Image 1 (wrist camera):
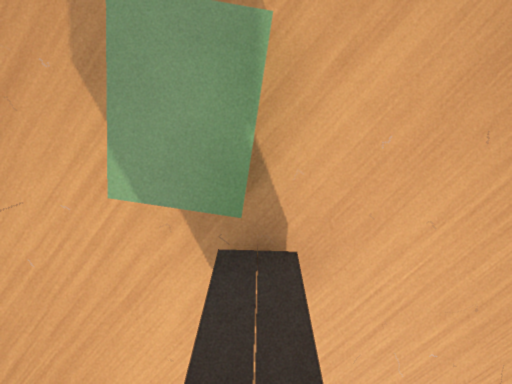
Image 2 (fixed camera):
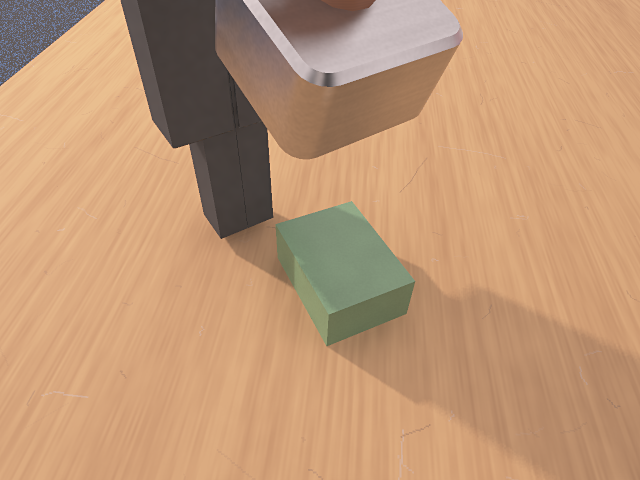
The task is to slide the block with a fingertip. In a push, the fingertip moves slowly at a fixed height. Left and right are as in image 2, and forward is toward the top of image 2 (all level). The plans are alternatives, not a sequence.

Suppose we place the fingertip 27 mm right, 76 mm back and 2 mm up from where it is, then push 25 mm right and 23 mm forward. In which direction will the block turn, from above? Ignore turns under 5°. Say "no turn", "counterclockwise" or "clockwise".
counterclockwise

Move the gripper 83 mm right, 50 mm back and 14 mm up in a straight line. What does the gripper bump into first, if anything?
The block

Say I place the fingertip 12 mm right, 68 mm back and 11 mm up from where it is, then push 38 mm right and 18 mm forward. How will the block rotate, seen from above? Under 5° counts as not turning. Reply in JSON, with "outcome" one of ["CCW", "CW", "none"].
{"outcome": "CCW"}

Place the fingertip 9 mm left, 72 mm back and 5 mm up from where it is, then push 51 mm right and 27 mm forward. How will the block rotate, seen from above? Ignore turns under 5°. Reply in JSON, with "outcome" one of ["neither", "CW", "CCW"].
{"outcome": "CCW"}

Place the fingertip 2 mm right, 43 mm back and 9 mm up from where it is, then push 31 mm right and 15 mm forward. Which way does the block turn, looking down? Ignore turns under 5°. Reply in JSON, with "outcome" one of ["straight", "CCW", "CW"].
{"outcome": "CW"}

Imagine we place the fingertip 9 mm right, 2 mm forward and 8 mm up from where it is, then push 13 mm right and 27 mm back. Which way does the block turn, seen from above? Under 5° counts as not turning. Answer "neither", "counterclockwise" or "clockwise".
counterclockwise

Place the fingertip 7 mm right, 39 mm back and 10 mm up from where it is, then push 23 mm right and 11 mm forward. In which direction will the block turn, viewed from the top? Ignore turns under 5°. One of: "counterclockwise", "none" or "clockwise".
clockwise

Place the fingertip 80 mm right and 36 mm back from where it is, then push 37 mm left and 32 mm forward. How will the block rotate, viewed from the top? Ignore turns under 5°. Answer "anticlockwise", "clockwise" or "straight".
anticlockwise

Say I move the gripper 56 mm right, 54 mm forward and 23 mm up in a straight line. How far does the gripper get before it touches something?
All the way

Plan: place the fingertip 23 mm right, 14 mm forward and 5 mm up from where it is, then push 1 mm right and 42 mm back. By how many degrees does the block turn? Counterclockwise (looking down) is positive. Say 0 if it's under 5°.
18

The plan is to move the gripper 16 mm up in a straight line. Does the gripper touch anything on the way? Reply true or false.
false
